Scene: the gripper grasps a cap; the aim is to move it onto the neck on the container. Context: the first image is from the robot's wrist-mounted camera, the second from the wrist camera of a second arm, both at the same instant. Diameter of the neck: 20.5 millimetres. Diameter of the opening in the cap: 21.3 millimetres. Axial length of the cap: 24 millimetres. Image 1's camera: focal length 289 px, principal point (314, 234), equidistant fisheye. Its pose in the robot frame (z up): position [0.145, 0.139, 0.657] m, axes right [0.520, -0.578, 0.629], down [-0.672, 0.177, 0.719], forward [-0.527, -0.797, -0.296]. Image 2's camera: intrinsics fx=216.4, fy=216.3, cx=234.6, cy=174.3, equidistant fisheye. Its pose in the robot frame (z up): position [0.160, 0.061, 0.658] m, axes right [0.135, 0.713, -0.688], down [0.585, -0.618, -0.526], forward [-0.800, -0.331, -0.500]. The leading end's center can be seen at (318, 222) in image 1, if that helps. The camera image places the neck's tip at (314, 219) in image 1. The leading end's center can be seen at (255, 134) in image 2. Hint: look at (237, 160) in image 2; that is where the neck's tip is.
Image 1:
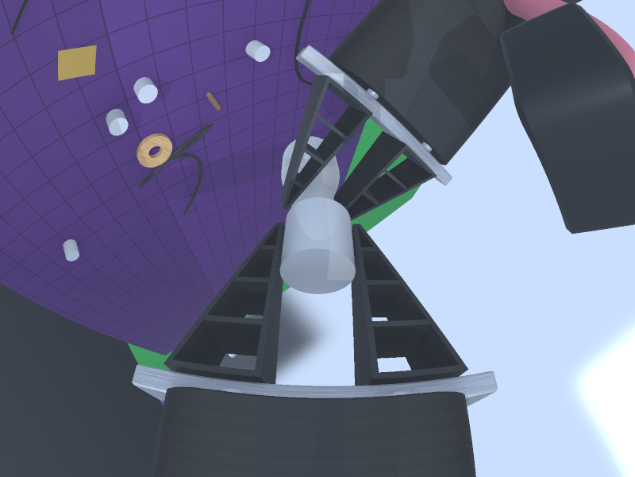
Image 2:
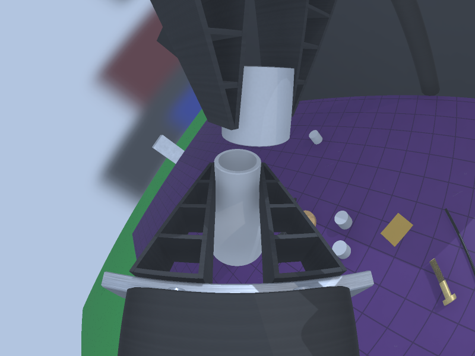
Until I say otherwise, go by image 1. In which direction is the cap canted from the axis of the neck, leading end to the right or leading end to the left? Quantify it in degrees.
Right, 4.4°
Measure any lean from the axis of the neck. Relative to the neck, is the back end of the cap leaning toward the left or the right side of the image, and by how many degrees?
Toward the left side, 4.4 degrees
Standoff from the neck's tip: 16.6 mm
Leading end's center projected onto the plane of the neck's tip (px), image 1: (315, 198)
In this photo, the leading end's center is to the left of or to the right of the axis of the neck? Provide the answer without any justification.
Right
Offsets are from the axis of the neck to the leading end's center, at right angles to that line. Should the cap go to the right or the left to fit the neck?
It should go to the left.
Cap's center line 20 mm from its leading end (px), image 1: (317, 263)
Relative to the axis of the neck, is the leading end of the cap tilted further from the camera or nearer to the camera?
Nearer
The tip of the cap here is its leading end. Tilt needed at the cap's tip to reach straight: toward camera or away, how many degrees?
Away, 5.3°
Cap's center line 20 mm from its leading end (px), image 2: (257, 78)
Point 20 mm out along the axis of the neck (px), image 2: (237, 116)
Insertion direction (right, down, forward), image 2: [0.00, 0.81, 0.59]
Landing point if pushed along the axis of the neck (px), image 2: (253, 172)
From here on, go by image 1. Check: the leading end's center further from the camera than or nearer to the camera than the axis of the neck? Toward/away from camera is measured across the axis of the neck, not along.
Nearer
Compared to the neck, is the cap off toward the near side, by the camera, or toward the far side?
Toward the near side, 10.9 mm.
